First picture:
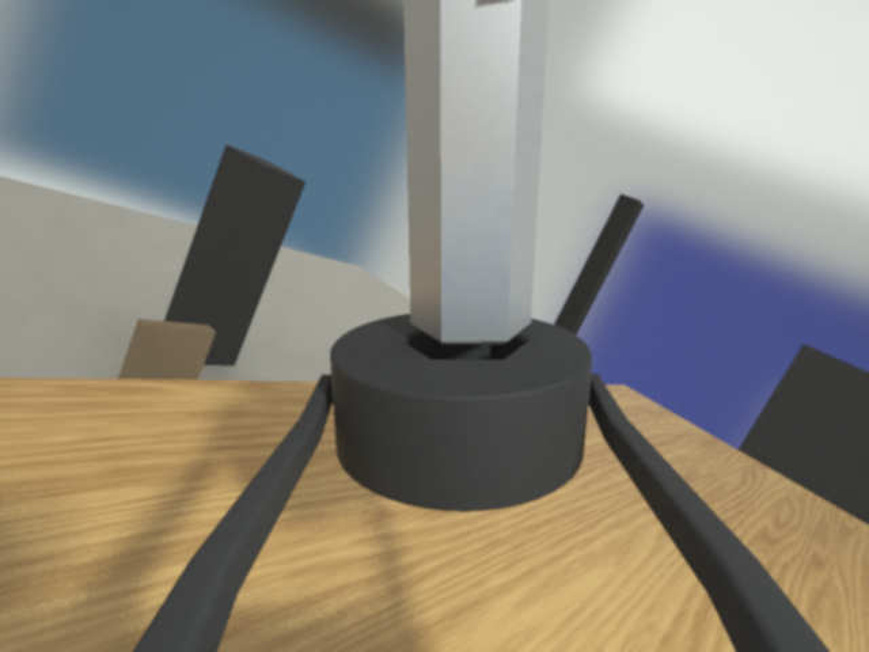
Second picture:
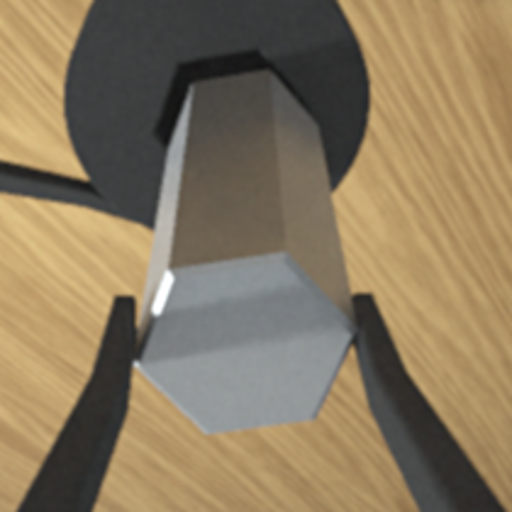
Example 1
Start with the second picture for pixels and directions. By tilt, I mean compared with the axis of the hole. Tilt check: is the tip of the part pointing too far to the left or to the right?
right
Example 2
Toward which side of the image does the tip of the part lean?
Right
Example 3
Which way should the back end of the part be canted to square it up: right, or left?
It should be canted right.
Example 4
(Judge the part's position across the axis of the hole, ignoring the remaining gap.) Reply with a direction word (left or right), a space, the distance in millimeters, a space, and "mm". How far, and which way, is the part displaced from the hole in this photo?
right 3 mm
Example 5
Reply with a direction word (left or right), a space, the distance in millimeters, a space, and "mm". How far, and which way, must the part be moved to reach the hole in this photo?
left 3 mm
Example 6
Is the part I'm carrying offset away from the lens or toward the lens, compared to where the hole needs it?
It's offset away from the lens.
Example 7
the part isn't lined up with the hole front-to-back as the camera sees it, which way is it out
back, away from the camera
